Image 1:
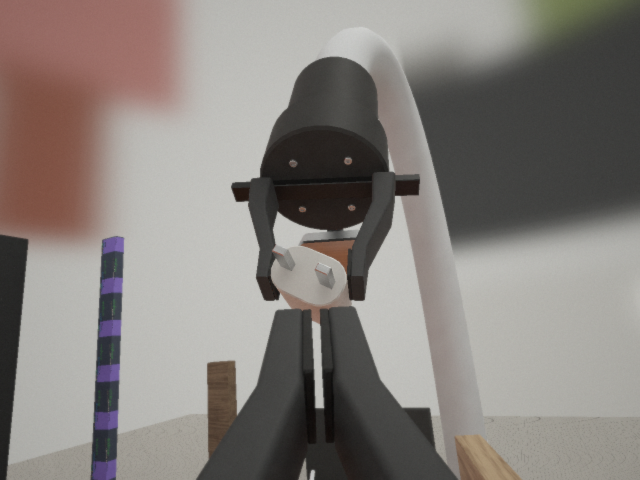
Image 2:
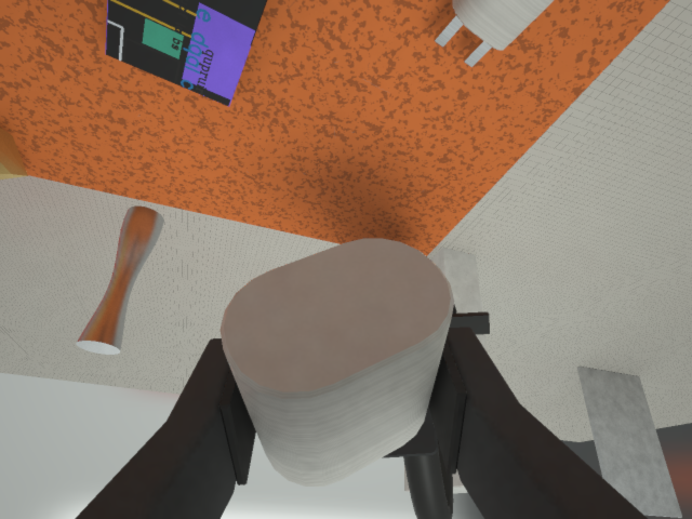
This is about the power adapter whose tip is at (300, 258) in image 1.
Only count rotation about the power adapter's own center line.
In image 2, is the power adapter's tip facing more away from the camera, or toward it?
away

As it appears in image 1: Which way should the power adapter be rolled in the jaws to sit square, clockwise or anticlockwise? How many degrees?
25 degrees anticlockwise

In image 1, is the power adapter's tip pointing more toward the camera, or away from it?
toward

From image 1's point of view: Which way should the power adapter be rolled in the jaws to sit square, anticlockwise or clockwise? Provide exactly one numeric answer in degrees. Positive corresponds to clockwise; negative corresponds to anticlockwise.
-25

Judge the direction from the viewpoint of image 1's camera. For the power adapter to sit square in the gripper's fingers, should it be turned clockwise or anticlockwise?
anticlockwise
